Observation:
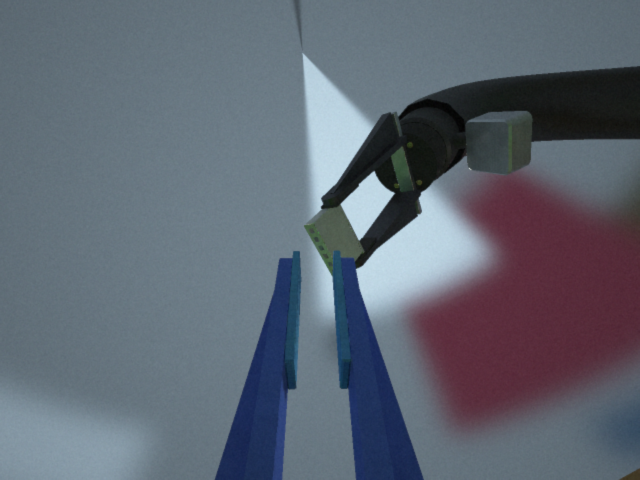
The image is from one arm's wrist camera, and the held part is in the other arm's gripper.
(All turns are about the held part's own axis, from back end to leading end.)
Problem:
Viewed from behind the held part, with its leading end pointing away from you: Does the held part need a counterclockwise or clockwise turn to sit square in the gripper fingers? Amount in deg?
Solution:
Counterclockwise, 8.0°
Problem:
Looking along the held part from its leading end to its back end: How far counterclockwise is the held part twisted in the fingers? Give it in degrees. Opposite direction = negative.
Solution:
8.0
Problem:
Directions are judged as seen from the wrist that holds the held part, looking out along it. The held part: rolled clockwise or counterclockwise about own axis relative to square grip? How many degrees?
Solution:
Clockwise, 8.0°
